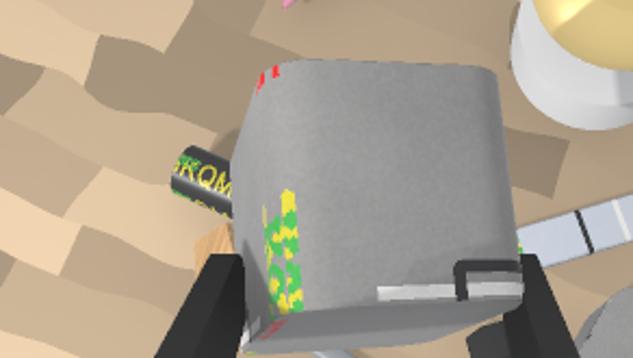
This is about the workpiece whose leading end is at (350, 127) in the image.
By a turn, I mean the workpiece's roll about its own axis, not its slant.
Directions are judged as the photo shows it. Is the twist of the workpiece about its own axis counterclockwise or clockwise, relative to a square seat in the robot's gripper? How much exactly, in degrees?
Clockwise, 17°

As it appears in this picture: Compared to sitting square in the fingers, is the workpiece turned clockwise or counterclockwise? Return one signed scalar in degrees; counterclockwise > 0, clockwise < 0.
-17

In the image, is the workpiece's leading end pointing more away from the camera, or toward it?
Away

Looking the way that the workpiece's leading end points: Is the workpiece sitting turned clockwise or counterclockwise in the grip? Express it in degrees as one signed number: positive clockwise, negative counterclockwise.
17
